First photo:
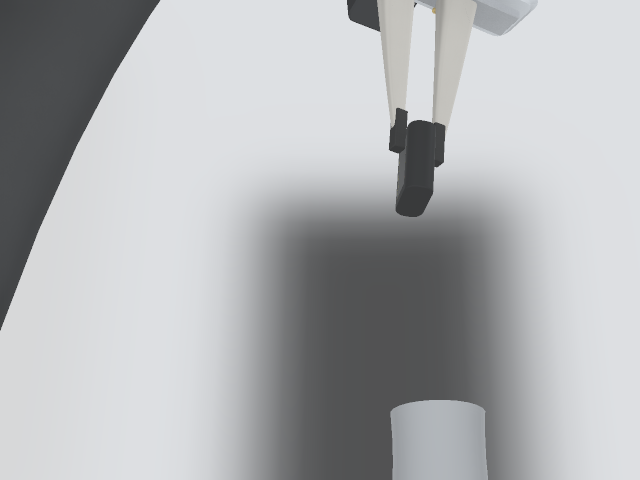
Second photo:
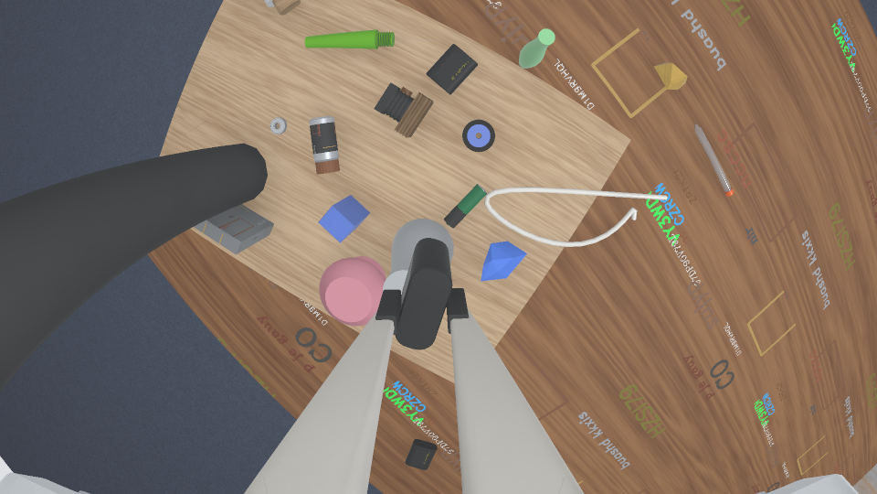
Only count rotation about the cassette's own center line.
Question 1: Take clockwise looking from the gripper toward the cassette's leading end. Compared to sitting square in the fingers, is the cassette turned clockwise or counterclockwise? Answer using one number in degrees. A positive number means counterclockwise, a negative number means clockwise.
-18

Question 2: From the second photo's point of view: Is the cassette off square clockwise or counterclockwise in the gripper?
Clockwise

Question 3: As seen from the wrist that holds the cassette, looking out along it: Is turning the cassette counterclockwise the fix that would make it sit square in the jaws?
Yes

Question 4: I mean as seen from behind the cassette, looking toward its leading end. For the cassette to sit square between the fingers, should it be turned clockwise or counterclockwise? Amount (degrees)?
18 degrees counterclockwise
